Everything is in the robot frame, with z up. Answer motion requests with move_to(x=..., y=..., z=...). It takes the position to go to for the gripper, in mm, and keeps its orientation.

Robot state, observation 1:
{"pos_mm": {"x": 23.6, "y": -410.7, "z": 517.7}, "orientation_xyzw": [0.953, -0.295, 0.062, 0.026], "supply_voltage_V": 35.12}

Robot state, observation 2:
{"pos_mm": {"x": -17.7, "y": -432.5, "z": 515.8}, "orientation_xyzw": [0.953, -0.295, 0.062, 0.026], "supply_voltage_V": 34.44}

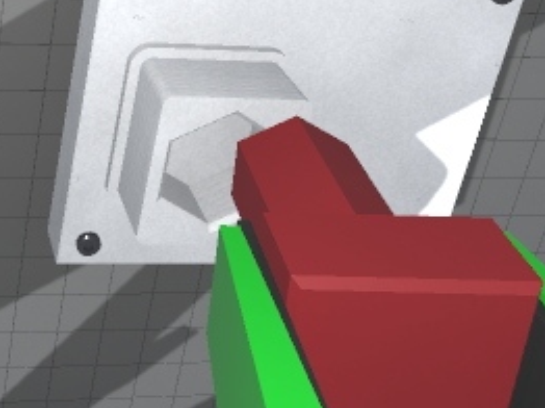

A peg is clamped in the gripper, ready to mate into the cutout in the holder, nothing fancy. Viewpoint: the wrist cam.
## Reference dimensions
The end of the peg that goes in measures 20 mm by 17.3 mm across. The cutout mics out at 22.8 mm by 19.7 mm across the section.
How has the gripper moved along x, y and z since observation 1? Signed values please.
{"x": -41.3, "y": -21.8, "z": -1.9}

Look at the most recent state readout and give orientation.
[0.953, -0.295, 0.062, 0.026]

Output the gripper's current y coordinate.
-432.5 mm
